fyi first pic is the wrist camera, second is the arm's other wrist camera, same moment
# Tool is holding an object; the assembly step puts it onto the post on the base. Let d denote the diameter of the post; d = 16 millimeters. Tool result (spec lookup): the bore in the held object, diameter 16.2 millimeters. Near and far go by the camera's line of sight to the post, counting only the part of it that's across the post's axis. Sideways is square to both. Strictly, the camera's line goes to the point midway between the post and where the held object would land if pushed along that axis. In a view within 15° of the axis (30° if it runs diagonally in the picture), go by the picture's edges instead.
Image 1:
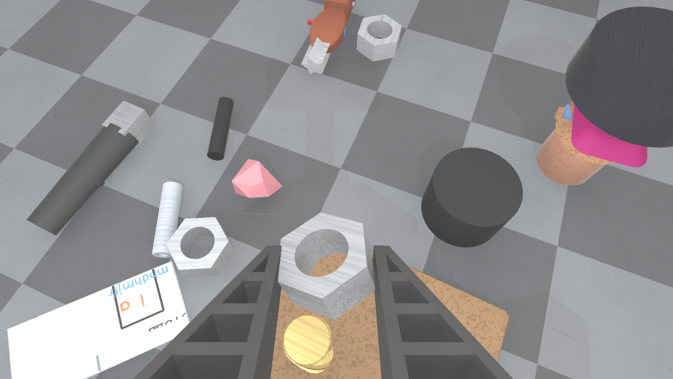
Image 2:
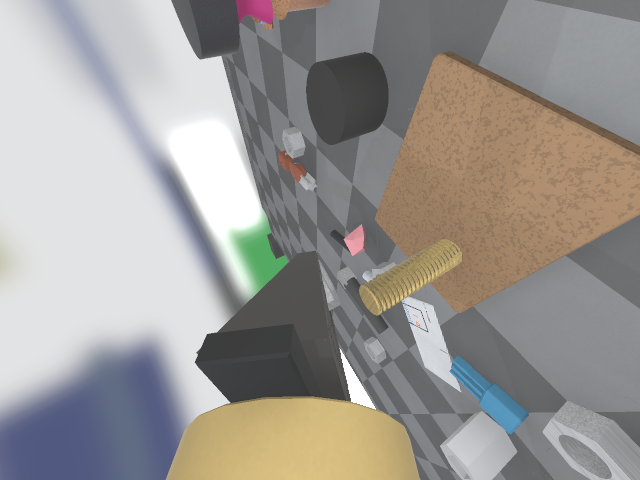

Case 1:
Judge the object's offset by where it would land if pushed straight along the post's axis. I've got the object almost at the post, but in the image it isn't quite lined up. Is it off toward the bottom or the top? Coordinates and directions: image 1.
top
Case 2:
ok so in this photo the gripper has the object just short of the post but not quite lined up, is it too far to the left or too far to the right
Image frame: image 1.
too far to the right
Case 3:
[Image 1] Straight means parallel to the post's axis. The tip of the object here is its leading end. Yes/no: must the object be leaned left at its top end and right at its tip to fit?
no
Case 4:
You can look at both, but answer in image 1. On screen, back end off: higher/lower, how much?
Higher, 15°
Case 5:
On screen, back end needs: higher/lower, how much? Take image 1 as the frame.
Lower, 15°
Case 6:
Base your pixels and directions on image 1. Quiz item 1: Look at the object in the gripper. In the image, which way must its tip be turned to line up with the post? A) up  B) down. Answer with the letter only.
A
